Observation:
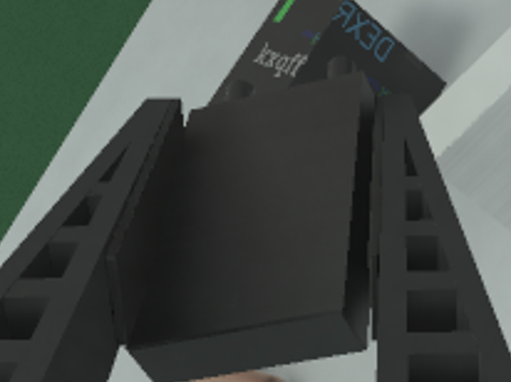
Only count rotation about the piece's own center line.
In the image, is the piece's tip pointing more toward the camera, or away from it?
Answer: away
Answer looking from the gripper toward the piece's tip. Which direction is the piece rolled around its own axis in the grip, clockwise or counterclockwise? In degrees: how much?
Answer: counterclockwise, 17.4°
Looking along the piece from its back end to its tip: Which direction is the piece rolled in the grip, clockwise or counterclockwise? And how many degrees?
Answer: counterclockwise, 17.4°
